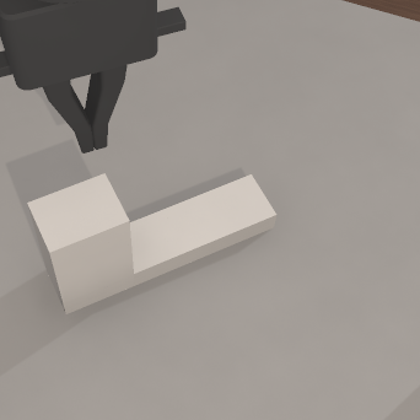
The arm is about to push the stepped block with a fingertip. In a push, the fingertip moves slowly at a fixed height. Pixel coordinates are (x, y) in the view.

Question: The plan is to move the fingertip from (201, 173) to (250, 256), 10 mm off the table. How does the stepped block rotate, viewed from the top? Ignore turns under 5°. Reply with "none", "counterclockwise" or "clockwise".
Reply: clockwise
